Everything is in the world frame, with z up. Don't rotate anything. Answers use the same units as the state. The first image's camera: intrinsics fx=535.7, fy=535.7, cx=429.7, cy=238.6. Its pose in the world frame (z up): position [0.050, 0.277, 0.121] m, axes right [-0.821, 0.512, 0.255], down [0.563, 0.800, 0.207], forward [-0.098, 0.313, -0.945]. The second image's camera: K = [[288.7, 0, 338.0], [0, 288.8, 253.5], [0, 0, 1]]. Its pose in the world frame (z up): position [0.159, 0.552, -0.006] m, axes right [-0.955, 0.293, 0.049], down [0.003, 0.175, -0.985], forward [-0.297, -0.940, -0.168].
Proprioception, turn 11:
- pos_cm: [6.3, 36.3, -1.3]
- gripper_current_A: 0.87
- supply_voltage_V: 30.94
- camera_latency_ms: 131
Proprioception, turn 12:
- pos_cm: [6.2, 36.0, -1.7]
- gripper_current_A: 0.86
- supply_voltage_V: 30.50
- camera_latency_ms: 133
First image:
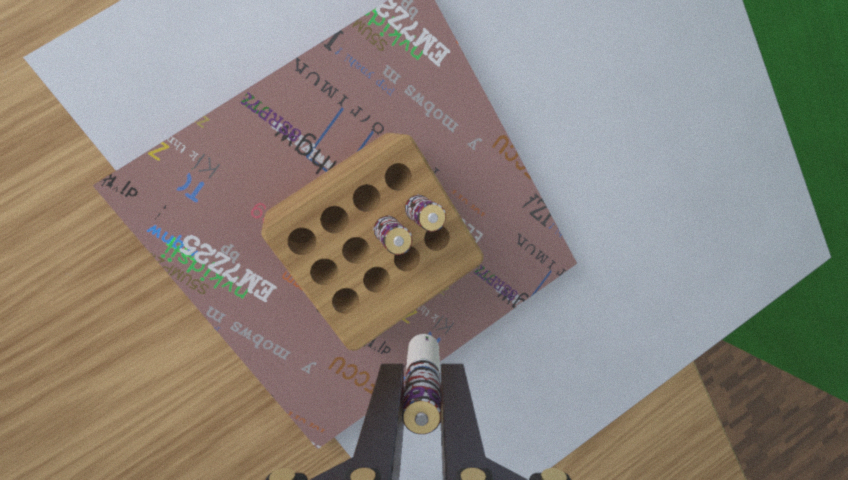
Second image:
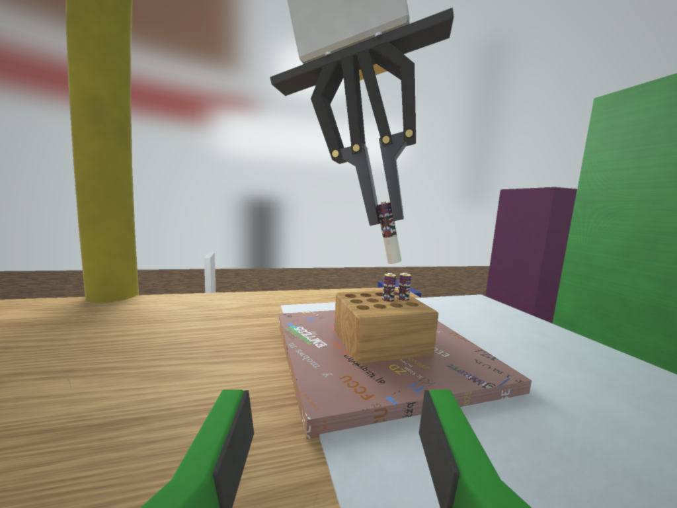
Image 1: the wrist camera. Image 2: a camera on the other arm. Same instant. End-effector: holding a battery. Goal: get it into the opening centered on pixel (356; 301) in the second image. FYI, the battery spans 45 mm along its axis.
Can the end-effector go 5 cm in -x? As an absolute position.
[1.2, 36.0, -1.7]
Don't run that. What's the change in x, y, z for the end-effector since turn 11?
[-0.1, -0.3, -0.4]
